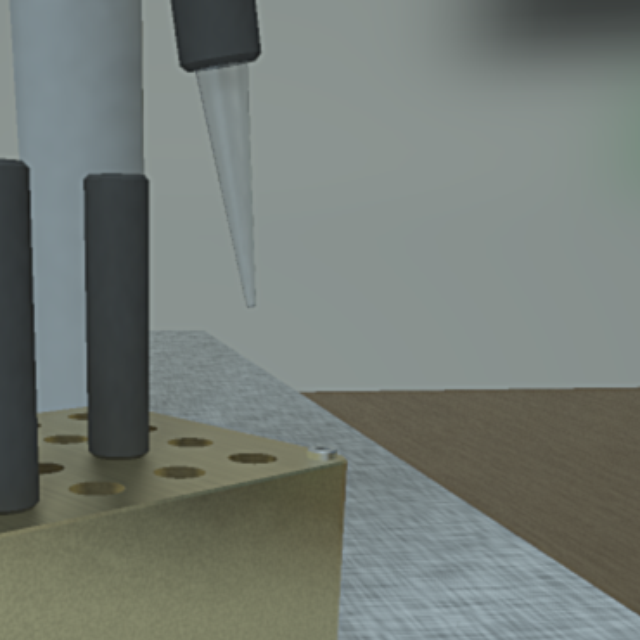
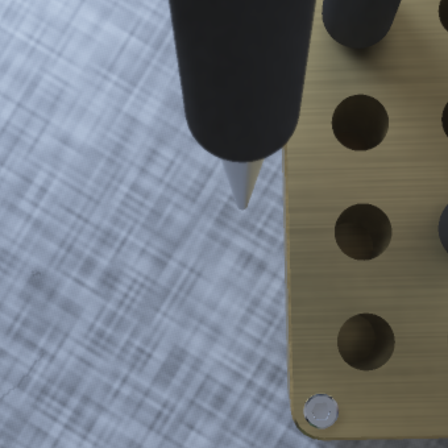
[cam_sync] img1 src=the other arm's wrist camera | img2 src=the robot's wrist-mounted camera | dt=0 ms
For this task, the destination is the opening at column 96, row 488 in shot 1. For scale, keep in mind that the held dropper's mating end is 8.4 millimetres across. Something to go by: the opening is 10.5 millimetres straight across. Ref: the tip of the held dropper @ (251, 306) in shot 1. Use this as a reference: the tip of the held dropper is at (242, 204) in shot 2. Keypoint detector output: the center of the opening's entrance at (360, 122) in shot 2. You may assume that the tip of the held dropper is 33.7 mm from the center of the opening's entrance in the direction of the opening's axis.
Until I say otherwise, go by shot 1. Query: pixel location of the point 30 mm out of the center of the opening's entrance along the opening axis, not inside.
(94, 324)
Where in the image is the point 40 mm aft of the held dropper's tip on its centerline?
(219, 54)
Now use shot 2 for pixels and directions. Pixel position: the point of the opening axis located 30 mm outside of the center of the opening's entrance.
(375, 86)
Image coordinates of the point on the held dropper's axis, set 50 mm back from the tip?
(242, 69)
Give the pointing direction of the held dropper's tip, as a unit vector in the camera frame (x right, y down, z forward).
[0.00, 0.21, 0.98]
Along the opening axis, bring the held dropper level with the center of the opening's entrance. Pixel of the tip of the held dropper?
(248, 224)
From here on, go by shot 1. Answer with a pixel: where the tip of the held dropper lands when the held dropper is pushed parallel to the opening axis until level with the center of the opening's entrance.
(246, 495)
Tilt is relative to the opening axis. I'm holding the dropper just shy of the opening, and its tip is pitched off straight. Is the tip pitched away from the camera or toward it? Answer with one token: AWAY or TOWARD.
AWAY
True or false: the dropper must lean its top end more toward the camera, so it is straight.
False
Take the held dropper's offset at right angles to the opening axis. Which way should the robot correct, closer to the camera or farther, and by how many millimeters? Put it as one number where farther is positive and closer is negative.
+4 mm
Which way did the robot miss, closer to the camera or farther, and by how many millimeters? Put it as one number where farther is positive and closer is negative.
-4 mm
